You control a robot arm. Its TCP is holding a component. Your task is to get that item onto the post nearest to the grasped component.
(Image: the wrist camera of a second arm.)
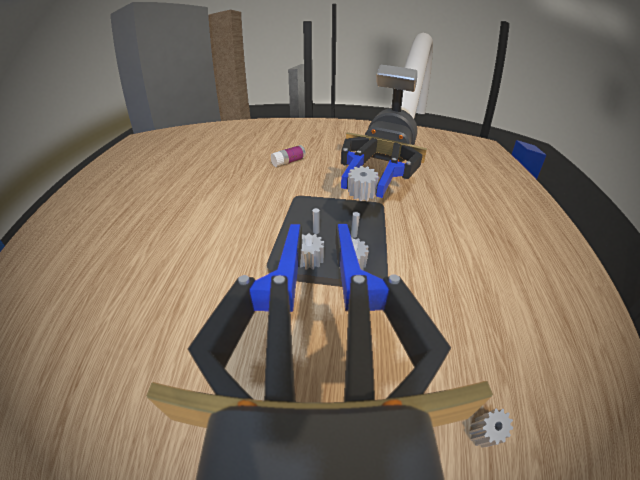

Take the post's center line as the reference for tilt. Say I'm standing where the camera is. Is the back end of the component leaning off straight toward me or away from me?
Toward
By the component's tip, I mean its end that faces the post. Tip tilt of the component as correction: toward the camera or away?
As correction, the tip should be tilted 7° toward the camera.
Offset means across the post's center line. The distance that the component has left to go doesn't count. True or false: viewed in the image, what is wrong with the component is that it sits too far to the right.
True
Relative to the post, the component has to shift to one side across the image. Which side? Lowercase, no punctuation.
left
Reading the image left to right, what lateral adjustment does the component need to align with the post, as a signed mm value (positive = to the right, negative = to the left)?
-3 mm
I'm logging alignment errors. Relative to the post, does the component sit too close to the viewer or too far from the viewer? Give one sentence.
It sits too far from the viewer.
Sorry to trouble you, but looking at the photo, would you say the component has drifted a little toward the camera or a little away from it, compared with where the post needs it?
away
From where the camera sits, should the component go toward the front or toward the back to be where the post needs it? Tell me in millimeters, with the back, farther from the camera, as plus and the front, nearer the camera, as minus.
-7 mm
